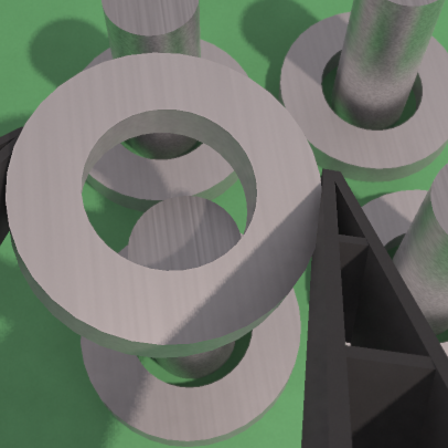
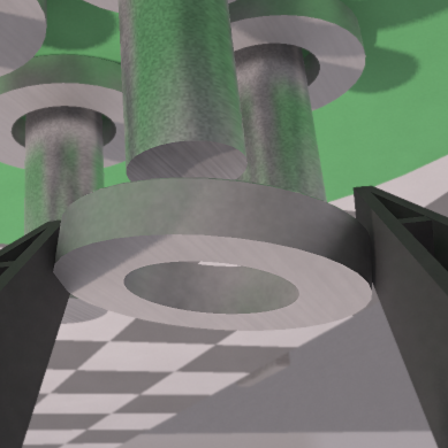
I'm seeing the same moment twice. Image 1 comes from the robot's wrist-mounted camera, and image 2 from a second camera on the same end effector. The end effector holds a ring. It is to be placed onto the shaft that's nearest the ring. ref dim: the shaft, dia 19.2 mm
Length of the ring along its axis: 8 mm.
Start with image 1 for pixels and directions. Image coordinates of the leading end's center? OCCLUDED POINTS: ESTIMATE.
[165, 206]
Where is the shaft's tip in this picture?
[185, 248]
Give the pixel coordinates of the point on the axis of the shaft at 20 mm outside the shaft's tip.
[181, 199]
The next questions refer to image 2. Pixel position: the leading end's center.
[214, 238]
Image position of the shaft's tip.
[186, 168]
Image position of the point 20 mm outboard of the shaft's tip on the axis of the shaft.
[197, 290]
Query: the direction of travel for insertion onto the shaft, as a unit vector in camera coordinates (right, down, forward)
[-0.08, -0.87, 0.48]
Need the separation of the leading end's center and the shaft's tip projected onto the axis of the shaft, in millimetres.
11.4
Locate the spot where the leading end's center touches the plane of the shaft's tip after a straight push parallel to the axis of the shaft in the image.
[208, 172]
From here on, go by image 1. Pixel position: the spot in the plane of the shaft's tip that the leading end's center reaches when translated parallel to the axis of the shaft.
[168, 233]
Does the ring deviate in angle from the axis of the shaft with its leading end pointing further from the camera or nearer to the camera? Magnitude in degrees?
2.0° further
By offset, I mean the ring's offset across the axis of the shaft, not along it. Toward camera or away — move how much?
3.0 mm toward the camera.
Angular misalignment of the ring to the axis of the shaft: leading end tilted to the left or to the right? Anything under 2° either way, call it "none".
left
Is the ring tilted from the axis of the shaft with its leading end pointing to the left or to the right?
left
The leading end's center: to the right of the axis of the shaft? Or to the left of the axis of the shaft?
left
